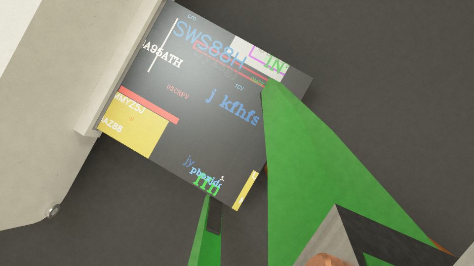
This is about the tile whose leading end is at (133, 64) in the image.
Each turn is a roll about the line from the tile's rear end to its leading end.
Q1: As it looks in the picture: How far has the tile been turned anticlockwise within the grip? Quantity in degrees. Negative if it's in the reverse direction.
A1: -18

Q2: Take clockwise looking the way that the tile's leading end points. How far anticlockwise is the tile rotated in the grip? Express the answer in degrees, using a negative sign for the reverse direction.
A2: -18

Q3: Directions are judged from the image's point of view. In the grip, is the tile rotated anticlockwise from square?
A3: No
